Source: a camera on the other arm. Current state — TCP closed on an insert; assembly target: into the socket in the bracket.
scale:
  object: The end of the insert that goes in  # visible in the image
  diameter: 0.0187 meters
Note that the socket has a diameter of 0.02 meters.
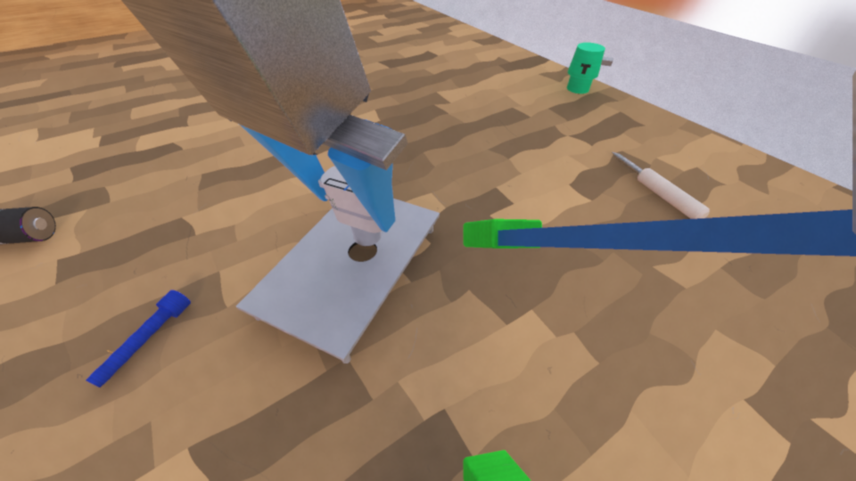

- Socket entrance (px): (362, 250)
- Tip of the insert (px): (368, 236)
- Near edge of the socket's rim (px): (364, 261)
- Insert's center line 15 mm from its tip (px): (364, 219)
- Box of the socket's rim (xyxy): [347, 239, 377, 261]
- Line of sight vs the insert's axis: 45 degrees
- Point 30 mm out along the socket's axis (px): (356, 218)
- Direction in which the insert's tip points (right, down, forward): [0.04, 0.68, 0.73]
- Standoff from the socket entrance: 11 mm
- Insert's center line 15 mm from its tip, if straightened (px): (365, 219)
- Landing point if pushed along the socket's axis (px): (370, 247)

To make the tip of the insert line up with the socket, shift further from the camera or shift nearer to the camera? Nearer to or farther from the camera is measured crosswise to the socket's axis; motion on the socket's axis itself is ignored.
Nearer

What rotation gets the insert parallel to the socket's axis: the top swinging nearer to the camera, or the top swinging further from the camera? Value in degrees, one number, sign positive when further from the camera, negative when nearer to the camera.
-1

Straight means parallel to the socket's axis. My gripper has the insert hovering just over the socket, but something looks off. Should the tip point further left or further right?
Further left.

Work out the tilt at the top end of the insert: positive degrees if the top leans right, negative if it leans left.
-2°
